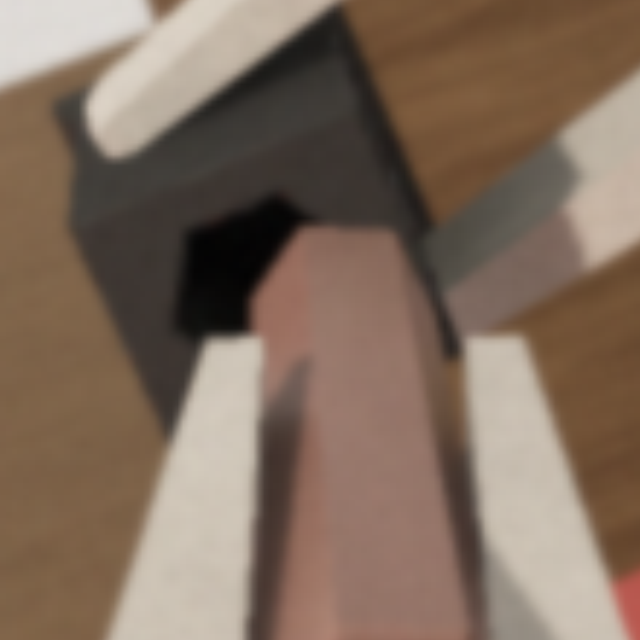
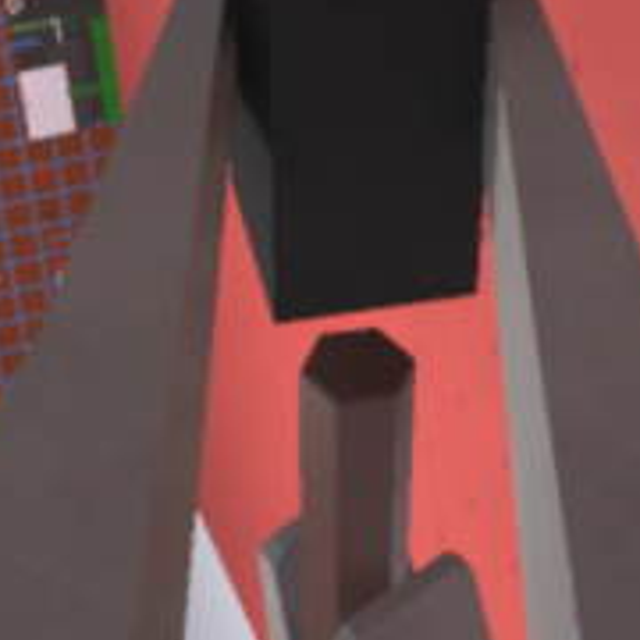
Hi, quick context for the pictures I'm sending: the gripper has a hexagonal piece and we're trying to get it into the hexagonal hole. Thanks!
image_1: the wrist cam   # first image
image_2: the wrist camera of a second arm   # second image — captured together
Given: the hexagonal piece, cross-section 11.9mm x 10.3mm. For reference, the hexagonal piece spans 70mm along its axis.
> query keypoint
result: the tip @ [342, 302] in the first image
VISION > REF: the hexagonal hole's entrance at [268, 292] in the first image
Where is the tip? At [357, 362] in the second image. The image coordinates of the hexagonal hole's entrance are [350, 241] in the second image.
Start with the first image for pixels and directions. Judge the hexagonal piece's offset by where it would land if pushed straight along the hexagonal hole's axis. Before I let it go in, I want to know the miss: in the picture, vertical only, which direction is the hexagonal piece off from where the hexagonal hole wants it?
Up

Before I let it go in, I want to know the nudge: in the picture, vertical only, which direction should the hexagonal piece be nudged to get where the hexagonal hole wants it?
Down

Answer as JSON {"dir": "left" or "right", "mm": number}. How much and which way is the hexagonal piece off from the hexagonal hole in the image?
{"dir": "right", "mm": 4.4}

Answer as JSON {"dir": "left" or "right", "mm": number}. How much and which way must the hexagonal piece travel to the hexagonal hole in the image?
{"dir": "left", "mm": 4.4}

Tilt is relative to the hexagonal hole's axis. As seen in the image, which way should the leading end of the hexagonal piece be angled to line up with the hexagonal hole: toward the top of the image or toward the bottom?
bottom
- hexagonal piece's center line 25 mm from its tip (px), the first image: [357, 422]
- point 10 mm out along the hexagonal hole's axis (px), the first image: [274, 330]
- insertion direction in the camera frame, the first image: [-0.08, -0.29, 0.95]
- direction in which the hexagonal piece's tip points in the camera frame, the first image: [-0.05, -0.31, 0.95]
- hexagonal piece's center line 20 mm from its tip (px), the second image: [355, 499]
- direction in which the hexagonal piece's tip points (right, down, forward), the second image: [0.01, -0.81, -0.58]
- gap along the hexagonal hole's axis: 11.5 mm
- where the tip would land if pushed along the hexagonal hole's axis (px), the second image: [359, 273]
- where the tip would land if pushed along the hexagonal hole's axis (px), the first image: [332, 261]

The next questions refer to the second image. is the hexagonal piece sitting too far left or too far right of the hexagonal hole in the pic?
too far right

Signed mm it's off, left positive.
-0.9 mm
